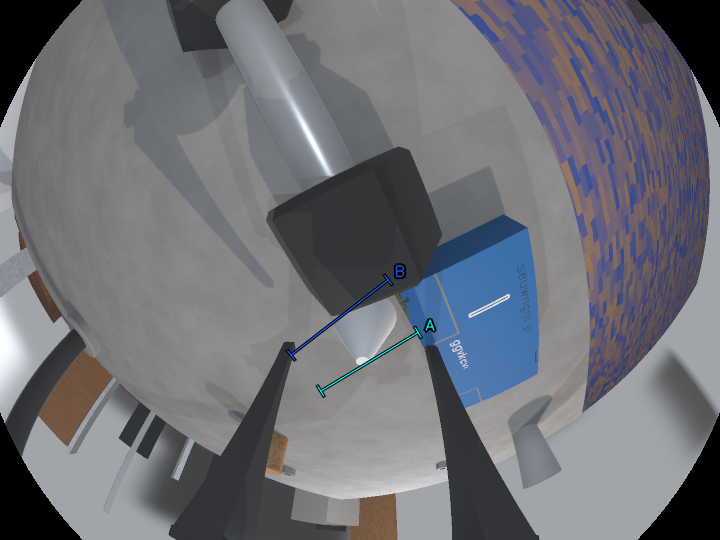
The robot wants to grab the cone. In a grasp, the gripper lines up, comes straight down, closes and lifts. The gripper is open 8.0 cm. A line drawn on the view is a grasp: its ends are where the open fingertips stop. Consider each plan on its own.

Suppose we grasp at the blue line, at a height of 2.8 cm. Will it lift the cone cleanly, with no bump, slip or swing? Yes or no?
No

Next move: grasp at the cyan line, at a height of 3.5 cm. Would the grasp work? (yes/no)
no

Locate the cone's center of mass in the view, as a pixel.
[363, 329]
